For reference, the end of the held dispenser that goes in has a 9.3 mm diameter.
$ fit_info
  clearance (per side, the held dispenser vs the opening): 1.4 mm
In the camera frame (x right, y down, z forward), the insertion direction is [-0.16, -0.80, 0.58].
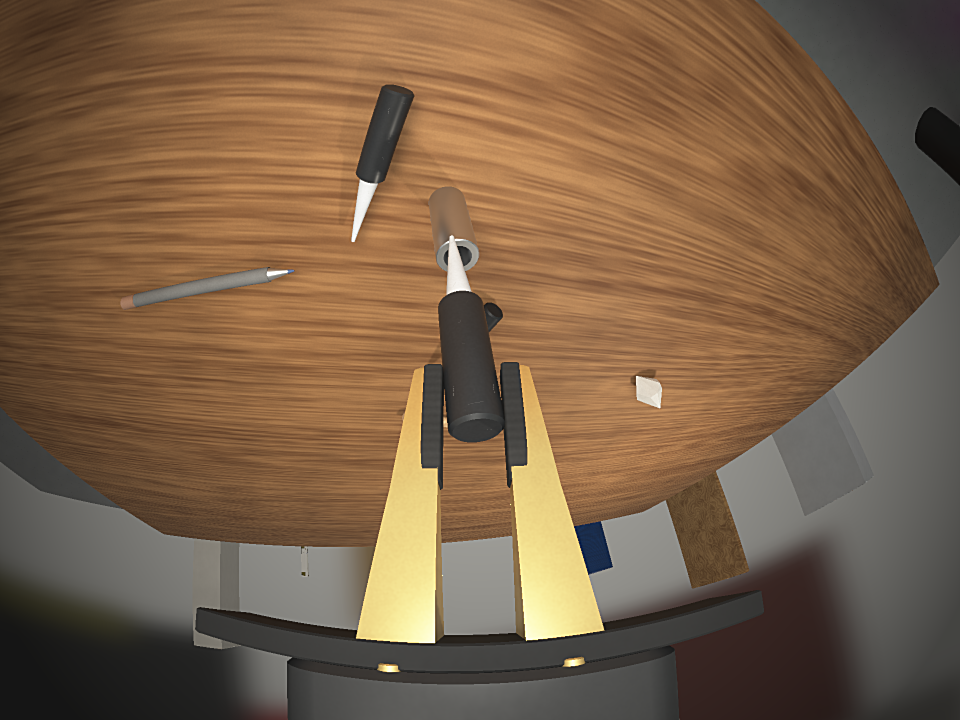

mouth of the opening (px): [457, 257]
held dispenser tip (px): [451, 237]
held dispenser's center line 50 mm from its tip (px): [464, 332]
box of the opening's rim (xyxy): [443, 245, 471, 268]
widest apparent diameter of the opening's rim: 29 px
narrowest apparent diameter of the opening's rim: 22 px
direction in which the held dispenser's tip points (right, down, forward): [-0.12, -0.78, 0.61]
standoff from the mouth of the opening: 6.4 mm
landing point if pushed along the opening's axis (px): [449, 228]

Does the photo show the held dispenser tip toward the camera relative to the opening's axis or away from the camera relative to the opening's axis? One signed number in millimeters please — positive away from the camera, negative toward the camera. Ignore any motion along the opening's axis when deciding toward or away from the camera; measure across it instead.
-15.7

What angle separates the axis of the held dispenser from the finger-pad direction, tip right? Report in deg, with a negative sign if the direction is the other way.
-5.1

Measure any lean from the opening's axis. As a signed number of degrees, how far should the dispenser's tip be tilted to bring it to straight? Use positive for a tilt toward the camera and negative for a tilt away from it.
+2.6°
